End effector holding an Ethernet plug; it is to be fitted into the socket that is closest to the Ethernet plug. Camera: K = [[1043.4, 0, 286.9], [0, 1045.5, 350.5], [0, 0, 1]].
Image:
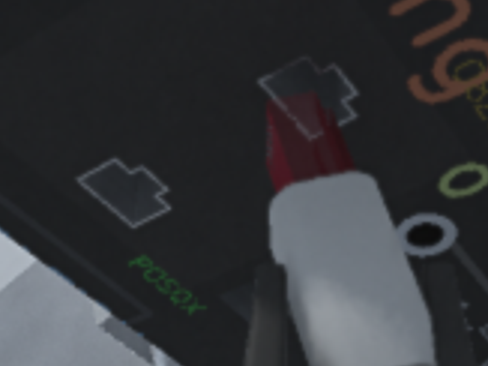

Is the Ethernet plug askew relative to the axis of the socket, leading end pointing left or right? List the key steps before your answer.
Leading end at (289, 126)
30 mm back along its center line: (355, 309)
If it were straight, that would be at (290, 308)
The difference has a component of 66.0 px right
At about 8.61 px/mm, that's 66.0 / 8.61 = 7.7 mm
Its back end leans asin(7.7 / 30) = 15° that way, so its leading end points left
Answer: Left
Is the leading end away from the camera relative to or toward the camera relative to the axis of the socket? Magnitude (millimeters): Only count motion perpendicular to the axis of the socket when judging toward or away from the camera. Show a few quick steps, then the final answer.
Leading end at (289, 126), socket at (308, 98)
Gap along the axis ≈ 6.6 mm
Pushed straight in, it lands at (289, 93)
Its miss has a component of 5.9 px toward the camera
Scale that way ≈ 5.71 px/mm
Offset = 5.9 / 5.71 = 1.0 mm
Answer: 1.0 mm toward
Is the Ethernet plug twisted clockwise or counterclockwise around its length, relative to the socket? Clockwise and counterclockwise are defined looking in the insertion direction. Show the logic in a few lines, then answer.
Across its leading end, its midline runs from (257, 133) to (322, 120)
Matched to the socket, that would run from (263, 145) to (317, 108)
So it's rolled about 34° clockwise
Answer: Clockwise
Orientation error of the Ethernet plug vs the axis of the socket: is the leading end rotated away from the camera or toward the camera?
Toward
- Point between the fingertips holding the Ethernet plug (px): (352, 288)
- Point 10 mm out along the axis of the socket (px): (309, 150)
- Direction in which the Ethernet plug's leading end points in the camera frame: [-0.26, -0.82, 0.51]
